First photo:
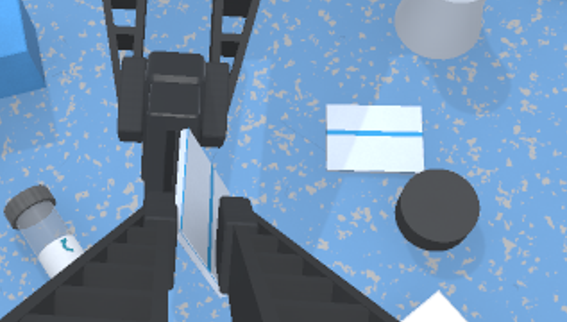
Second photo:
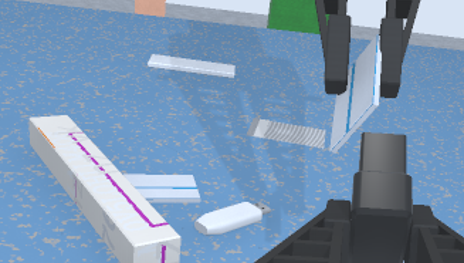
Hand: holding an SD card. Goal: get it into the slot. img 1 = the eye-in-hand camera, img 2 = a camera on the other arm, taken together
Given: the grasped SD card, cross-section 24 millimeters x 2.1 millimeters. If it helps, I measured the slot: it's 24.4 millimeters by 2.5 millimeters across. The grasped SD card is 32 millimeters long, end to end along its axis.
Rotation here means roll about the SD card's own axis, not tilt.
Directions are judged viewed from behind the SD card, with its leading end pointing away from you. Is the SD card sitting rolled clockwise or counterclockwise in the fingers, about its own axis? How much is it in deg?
counterclockwise, 29°
